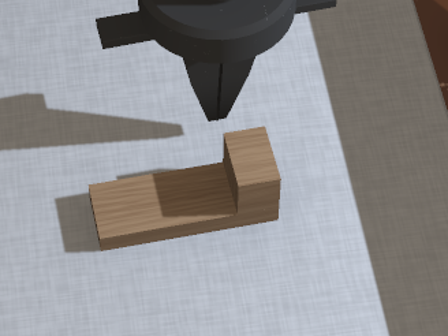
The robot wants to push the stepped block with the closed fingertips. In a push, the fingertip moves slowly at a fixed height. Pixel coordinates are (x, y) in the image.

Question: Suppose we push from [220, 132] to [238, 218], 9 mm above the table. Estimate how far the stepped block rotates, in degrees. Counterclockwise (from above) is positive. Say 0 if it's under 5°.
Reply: -40
